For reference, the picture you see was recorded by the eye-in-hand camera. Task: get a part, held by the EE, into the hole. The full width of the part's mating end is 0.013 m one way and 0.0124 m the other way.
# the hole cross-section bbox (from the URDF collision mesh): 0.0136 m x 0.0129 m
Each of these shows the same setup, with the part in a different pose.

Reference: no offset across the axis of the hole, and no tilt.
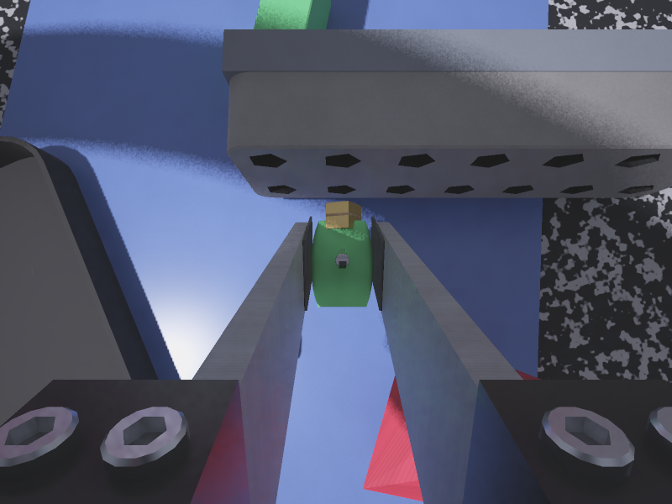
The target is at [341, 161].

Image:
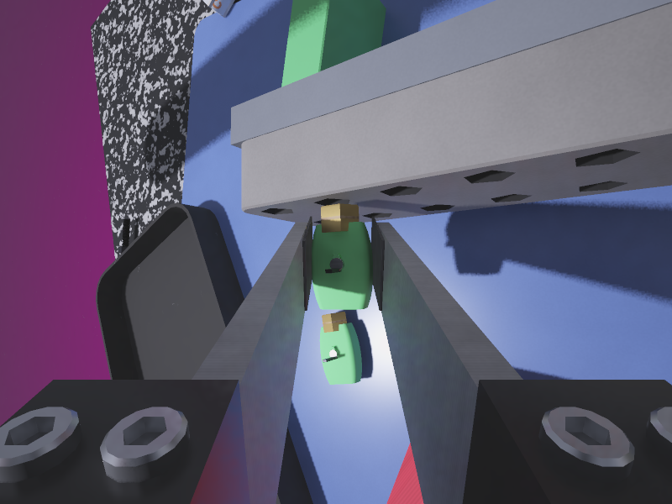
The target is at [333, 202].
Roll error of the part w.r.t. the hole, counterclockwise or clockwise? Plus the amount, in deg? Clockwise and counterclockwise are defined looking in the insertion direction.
clockwise, 15.9 degrees
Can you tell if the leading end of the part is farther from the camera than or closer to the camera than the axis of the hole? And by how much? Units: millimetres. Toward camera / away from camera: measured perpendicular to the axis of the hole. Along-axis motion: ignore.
closer, 4 mm
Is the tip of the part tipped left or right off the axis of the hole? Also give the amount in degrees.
left, 1.3 degrees
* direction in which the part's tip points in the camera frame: [-0.04, -1.00, 0.02]

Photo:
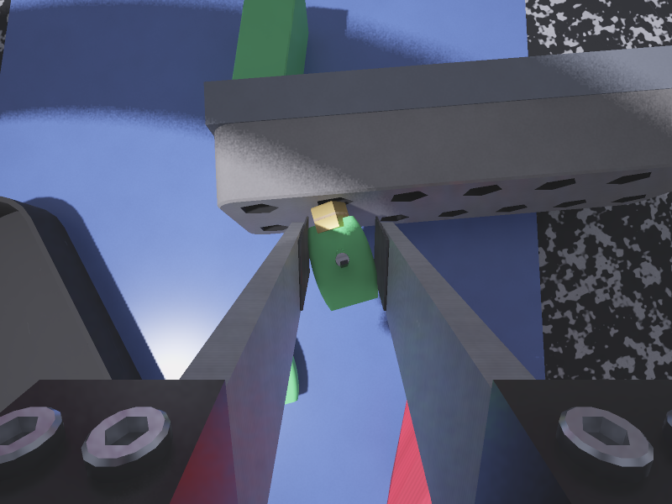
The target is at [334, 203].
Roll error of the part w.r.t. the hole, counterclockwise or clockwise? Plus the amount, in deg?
0.0 degrees
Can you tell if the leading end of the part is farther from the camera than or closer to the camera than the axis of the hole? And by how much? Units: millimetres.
closer, 1 mm
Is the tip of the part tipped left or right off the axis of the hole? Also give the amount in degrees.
left, 11.1 degrees
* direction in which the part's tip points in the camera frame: [-0.27, -0.95, 0.13]

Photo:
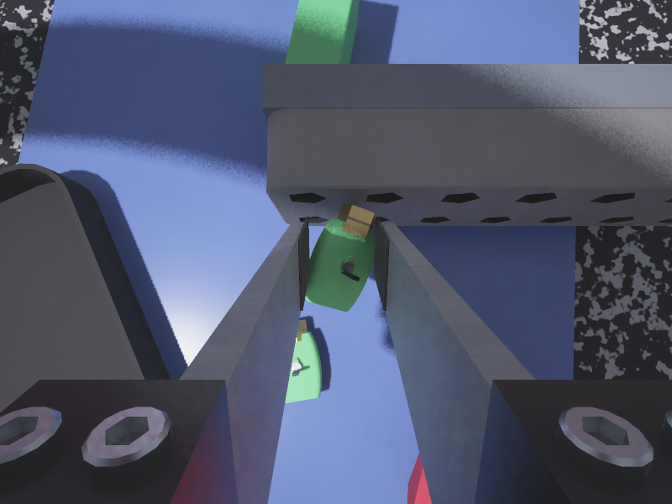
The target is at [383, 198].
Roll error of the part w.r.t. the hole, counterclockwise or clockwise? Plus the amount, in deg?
clockwise, 25.2 degrees
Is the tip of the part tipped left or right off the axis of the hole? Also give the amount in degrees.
right, 21.2 degrees
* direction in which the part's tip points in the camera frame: [0.35, -0.94, -0.05]

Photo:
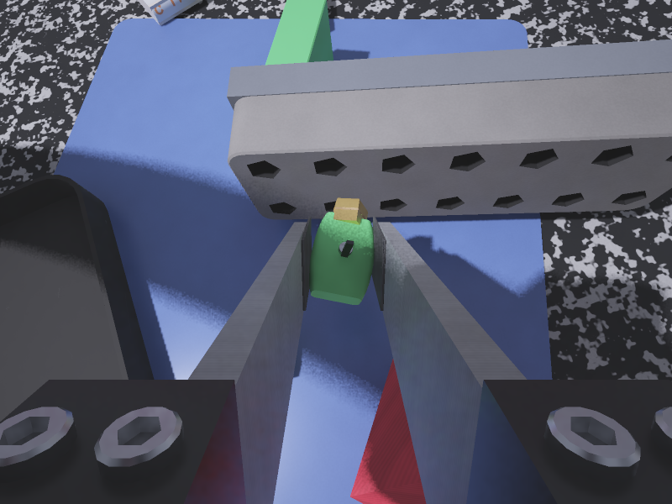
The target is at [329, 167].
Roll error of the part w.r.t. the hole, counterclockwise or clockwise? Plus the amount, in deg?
clockwise, 14.3 degrees
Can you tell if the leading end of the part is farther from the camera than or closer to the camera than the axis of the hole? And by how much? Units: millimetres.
closer, 6 mm
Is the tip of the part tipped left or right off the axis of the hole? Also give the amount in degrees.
right, 7.7 degrees
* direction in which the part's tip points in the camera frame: [0.15, -0.89, 0.44]

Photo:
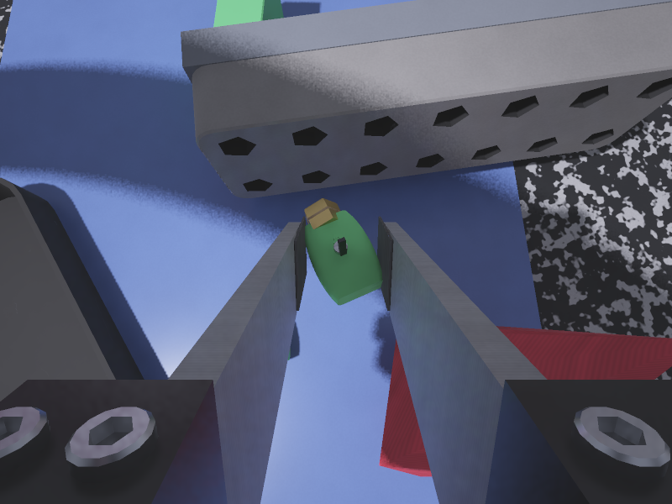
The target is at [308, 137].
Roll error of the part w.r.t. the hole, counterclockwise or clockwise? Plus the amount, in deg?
clockwise, 0.4 degrees
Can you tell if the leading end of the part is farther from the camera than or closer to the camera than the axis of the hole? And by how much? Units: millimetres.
farther, 5 mm
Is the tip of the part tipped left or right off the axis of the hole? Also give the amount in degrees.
left, 15.4 degrees
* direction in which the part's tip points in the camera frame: [-0.40, -0.82, 0.41]

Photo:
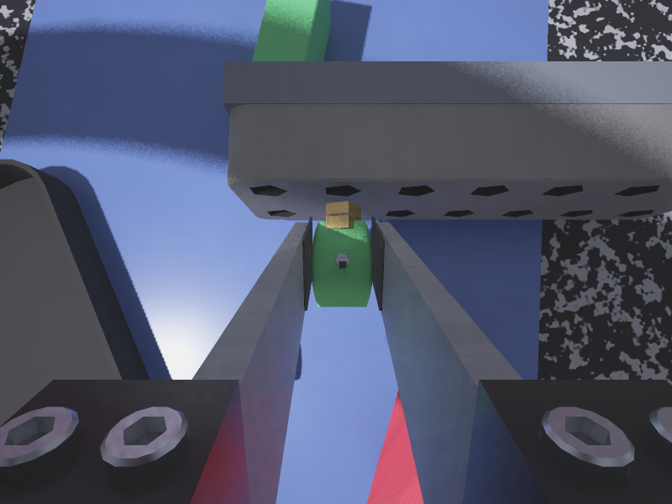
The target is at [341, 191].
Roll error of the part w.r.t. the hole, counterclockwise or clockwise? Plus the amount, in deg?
0.0 degrees
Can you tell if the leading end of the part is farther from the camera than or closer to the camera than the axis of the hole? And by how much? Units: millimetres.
closer, 2 mm
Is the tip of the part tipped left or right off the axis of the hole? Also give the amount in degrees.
0.0 degrees
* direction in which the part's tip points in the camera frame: [0.00, -0.99, 0.13]

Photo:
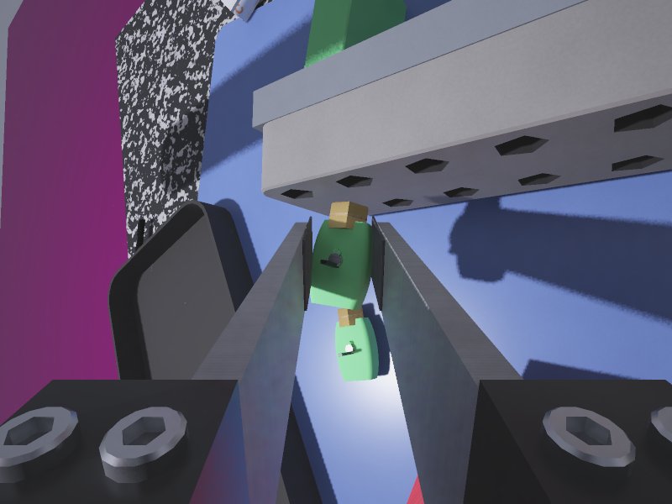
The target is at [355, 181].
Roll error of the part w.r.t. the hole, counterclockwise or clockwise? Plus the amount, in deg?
clockwise, 12.4 degrees
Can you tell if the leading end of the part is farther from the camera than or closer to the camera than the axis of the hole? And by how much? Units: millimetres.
farther, 1 mm
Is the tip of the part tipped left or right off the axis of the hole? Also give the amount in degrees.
right, 8.8 degrees
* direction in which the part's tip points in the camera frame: [0.15, -0.98, 0.11]
